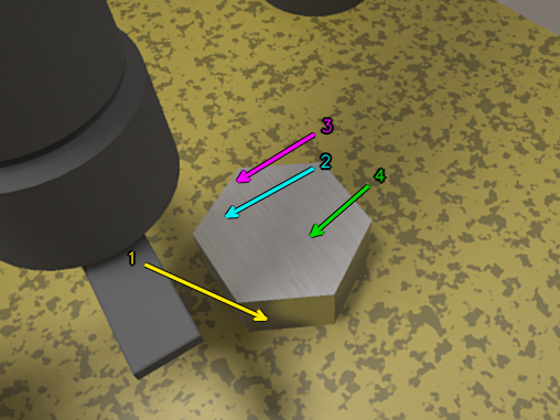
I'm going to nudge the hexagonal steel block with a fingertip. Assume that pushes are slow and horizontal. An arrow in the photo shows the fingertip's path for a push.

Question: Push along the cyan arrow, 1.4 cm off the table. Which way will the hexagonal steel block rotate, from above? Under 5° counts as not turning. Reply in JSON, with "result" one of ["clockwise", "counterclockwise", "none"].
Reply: {"result": "counterclockwise"}
